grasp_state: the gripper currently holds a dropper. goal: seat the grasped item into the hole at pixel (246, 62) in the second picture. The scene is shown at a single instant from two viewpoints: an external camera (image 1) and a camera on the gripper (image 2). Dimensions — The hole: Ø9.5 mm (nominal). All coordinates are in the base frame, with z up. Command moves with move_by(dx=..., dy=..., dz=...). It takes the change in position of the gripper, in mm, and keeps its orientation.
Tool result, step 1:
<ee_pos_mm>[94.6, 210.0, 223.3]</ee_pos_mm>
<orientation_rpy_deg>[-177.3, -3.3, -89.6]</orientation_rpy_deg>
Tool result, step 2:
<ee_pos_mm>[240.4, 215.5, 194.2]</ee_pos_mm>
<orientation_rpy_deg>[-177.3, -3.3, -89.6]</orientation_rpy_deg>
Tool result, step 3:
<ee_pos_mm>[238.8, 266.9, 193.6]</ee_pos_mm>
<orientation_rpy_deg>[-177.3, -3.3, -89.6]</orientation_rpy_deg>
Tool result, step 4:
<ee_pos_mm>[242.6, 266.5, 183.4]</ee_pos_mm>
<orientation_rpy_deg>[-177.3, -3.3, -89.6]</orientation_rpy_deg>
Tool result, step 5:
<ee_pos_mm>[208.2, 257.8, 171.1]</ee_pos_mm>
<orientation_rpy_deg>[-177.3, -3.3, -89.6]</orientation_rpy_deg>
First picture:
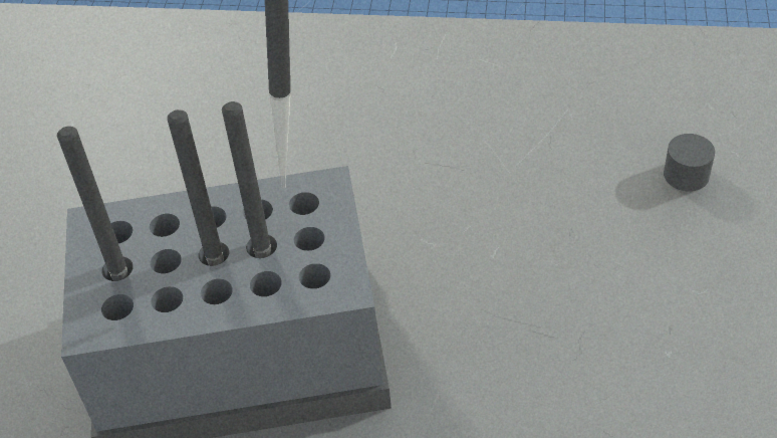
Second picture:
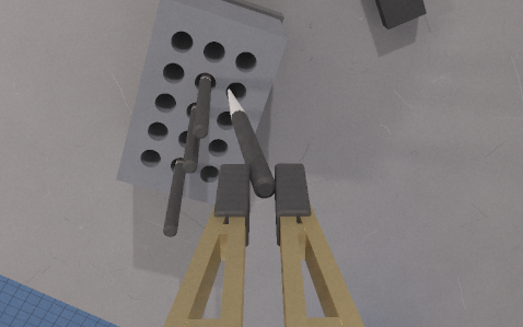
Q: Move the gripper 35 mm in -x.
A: move_by(dx=-35.0, dy=0.0, dz=0.0)
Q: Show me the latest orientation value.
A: [-177.3, -3.3, -89.6]
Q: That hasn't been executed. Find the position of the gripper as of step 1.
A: [94.6, 210.0, 223.3]
